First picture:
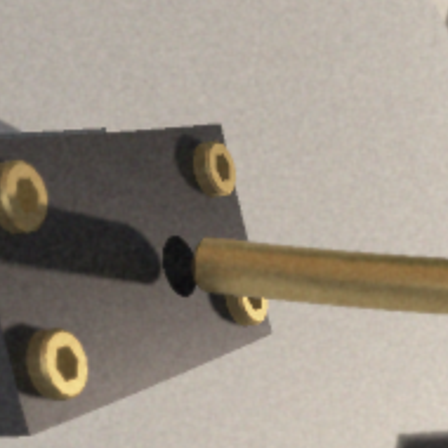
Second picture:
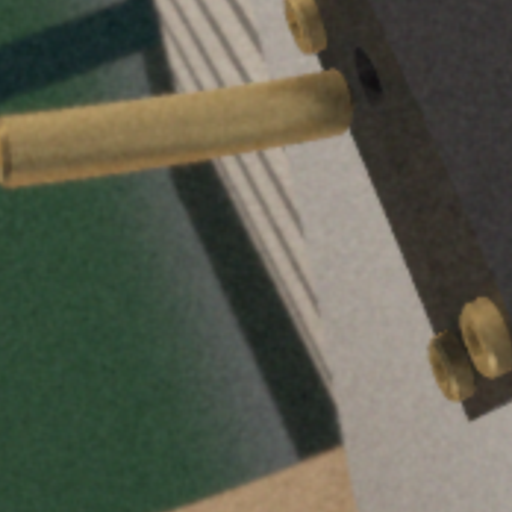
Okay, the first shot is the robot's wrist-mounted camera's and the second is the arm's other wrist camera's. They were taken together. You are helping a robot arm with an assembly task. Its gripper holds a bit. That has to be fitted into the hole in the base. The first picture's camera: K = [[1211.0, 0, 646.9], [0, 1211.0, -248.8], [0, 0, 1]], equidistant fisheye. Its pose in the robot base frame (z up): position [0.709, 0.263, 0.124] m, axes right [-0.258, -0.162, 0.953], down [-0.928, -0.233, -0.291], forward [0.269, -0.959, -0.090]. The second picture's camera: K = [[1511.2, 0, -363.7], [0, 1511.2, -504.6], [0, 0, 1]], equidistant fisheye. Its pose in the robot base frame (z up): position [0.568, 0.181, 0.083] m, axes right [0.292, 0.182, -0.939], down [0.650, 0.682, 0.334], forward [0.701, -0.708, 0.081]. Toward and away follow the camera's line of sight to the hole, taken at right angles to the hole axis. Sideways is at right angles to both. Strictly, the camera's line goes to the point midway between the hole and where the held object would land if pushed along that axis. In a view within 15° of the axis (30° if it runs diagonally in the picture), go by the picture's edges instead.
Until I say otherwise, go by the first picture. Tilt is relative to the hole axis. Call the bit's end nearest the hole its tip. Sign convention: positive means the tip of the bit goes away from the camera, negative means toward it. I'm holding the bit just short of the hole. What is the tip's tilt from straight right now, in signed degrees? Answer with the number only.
-9.6
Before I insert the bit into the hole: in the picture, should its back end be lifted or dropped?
Lifted
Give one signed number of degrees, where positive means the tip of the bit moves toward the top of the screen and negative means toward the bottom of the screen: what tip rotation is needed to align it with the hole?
-15.1
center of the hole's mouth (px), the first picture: (180, 266)
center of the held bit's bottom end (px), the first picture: (200, 263)
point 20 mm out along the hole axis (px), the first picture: (339, 238)
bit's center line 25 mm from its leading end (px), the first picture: (425, 285)
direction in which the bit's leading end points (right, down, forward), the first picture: [-1.00, -0.01, 0.02]
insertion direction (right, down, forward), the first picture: [-0.95, 0.29, 0.09]
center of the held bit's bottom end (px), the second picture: (342, 101)
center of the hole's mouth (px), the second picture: (370, 82)
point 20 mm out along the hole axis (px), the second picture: (163, 167)
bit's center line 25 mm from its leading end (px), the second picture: (76, 143)
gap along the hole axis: 3.1 mm
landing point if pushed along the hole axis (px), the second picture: (372, 88)
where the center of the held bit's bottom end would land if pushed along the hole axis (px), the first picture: (177, 267)
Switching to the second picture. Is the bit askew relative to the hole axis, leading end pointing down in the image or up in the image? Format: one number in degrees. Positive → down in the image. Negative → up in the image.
11.9
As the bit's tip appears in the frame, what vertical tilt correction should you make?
Tip tilted up
